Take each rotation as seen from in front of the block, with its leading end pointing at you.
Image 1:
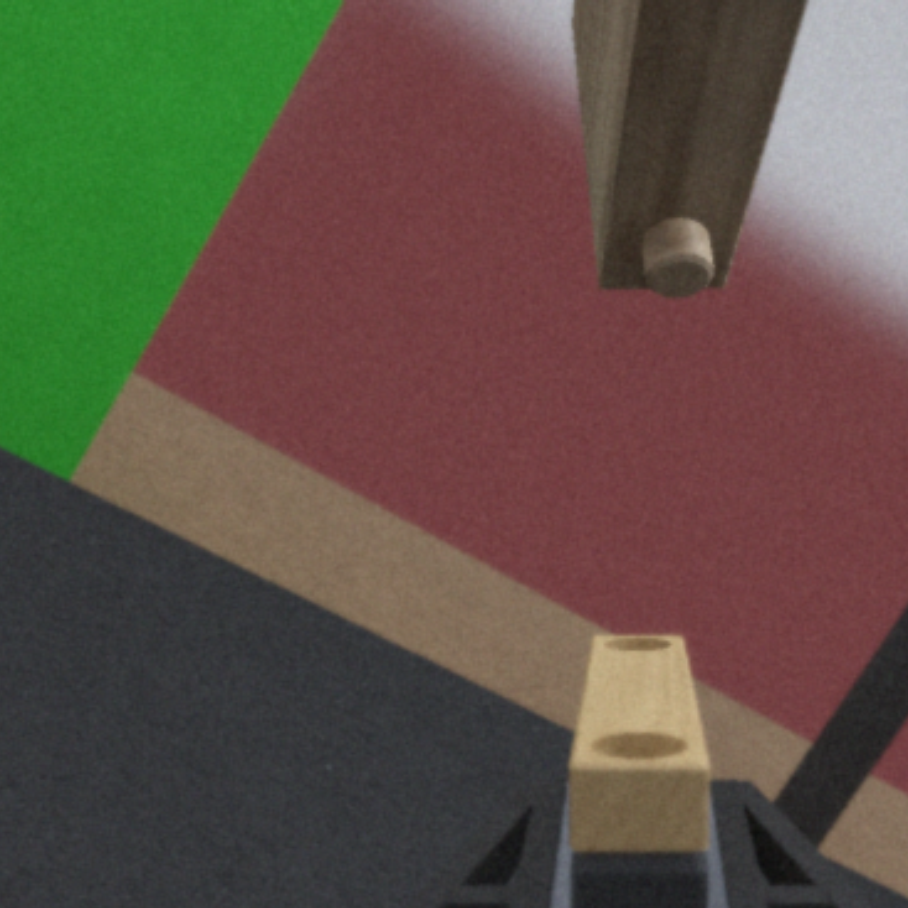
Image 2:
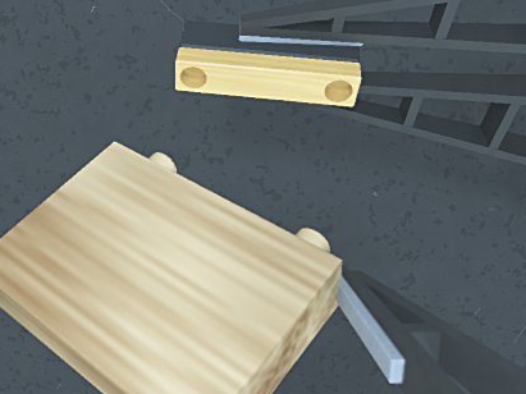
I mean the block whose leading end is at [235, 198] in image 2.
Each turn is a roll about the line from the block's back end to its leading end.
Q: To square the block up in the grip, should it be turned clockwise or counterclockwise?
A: Counterclockwise
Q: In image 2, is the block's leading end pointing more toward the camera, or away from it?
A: Away
